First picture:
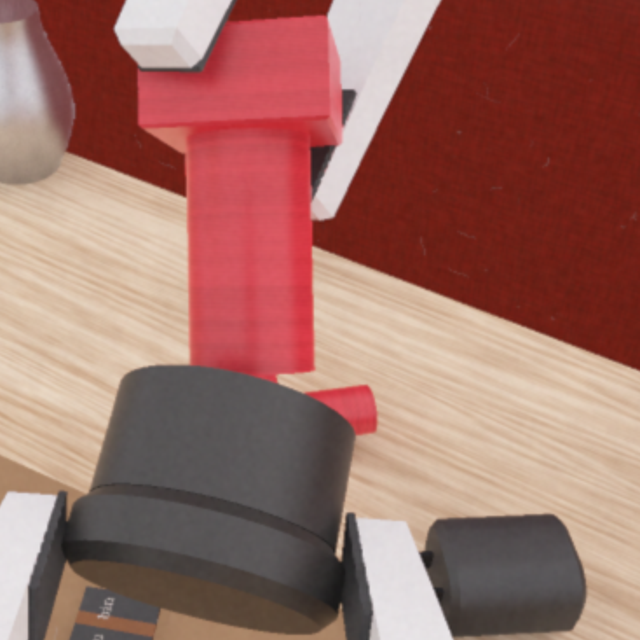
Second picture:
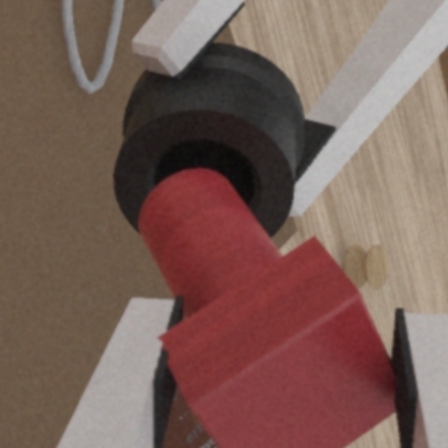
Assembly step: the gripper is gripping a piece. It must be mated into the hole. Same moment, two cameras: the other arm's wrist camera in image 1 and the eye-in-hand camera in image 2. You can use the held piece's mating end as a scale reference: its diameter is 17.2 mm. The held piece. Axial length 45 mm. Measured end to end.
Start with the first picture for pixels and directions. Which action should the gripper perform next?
Tilt the piece's rear end 14° to the right and 24° away from the viewer, pivoting on its tip. Shift the piece 0.8 mm to the left and 1.7 mm toward the viewer. Then slide it straight in.
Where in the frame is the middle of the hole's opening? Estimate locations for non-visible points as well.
(236, 413)
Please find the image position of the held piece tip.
(252, 370)
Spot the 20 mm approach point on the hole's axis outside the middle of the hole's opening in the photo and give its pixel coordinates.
(266, 279)
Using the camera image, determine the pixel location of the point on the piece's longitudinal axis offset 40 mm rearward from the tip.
(246, 81)
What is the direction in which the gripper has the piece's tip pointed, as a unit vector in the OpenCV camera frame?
[0.02, 1.00, -0.08]
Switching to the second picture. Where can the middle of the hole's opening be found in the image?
(203, 187)
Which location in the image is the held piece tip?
(187, 212)
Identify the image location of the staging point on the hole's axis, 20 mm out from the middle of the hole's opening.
(189, 263)
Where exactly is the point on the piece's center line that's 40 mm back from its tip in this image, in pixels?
(291, 377)
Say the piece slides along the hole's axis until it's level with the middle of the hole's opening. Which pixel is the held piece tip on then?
(192, 188)
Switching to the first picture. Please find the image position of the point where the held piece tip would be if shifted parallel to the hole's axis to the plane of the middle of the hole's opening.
(241, 419)
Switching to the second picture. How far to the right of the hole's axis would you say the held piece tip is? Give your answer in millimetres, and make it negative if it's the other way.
-1.8
